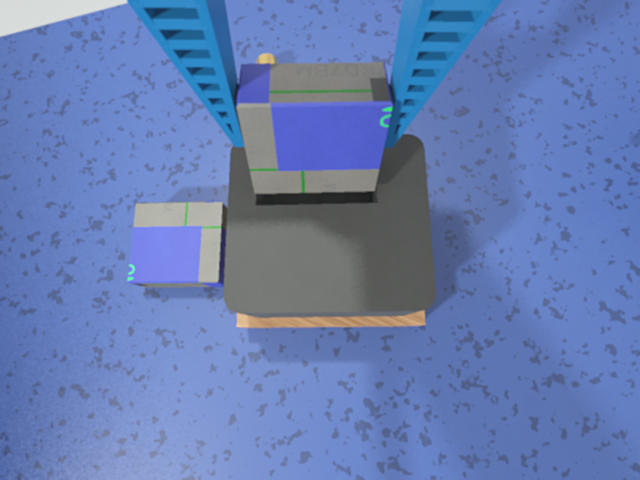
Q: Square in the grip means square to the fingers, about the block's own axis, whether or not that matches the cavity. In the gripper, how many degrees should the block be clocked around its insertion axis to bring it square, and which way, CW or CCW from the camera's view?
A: 2° CW
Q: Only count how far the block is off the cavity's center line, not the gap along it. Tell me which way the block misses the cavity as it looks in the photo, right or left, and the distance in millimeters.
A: Left, 0.7 millimeters
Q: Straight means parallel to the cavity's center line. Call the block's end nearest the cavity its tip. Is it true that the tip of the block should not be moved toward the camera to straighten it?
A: Yes
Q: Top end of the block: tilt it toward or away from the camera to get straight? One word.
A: toward
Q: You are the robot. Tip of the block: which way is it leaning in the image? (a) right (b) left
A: b
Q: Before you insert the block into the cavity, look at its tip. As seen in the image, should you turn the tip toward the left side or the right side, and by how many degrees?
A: The right side, 5 degrees
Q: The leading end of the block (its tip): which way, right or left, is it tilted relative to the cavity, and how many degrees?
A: Left, 5°
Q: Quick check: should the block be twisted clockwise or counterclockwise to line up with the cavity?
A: clockwise
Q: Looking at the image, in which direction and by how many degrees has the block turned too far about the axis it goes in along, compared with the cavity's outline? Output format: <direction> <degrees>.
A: counterclockwise 2
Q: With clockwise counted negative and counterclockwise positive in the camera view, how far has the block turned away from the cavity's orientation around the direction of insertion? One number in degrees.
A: +2°
